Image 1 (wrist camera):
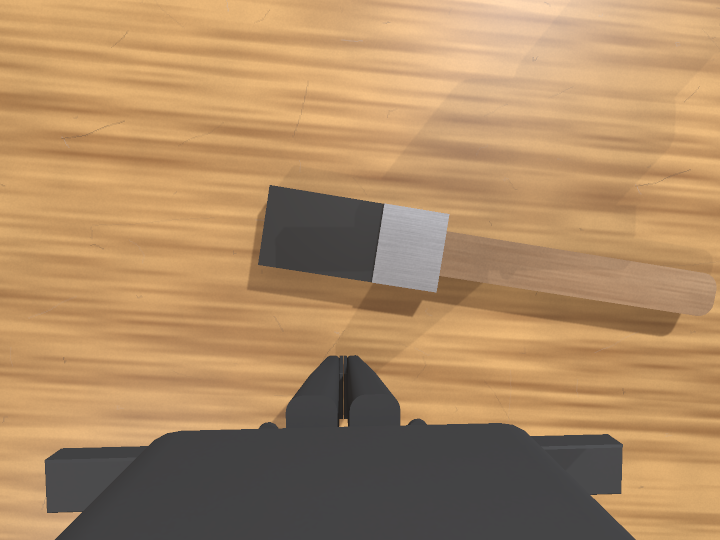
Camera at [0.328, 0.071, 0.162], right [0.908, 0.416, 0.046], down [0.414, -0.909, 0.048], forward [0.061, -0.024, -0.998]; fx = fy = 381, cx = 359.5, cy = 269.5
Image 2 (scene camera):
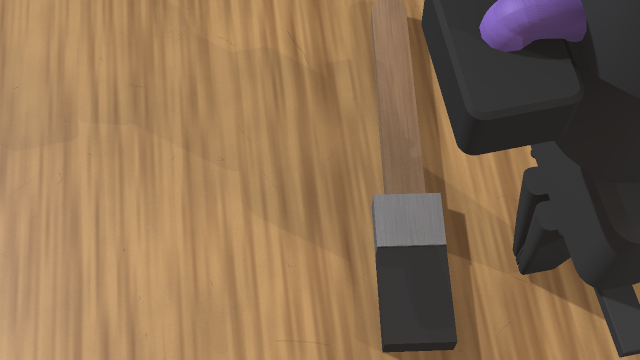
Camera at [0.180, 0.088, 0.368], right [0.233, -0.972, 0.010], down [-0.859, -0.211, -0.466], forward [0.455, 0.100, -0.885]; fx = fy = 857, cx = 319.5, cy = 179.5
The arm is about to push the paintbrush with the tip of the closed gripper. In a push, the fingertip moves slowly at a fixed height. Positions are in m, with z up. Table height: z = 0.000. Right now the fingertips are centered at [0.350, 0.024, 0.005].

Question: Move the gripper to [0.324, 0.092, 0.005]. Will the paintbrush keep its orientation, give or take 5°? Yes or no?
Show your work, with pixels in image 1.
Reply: The push goes from [343, 374] to [355, 201].
In image 1, it goes mostly up.
The center of mass is at [462, 257].
The push's line passes left of the center of mass.
Pushing up, left of the center of mass, turns it clockwise.
Answer: No

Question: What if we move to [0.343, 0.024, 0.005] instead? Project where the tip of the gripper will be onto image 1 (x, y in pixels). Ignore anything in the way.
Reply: [328, 368]
